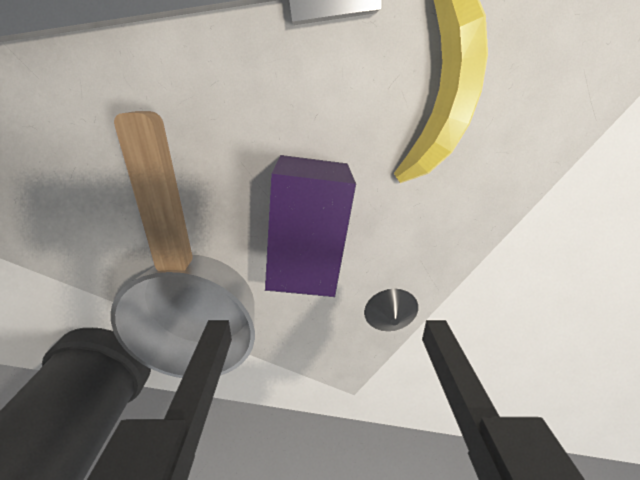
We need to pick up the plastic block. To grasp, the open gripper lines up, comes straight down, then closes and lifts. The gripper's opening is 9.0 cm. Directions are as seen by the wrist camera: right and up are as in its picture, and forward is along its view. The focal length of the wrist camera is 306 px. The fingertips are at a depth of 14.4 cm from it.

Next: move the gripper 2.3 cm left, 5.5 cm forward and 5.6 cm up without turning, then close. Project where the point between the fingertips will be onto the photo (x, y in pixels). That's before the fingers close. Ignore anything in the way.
(289, 216)

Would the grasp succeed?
Yes.
